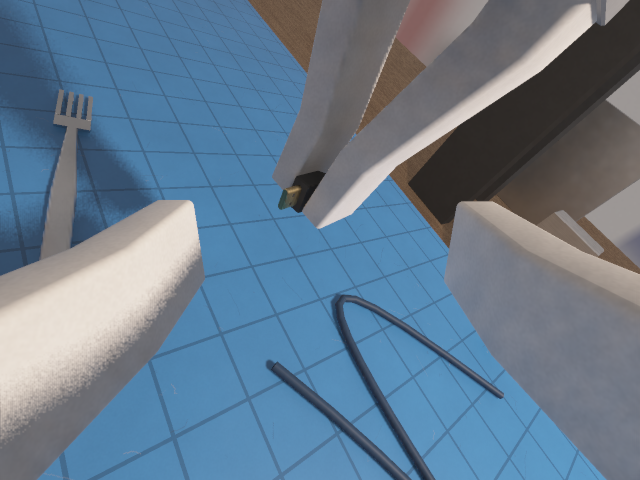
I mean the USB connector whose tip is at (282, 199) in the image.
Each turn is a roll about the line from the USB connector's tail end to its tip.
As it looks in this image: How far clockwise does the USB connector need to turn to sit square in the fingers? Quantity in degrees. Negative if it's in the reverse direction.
9
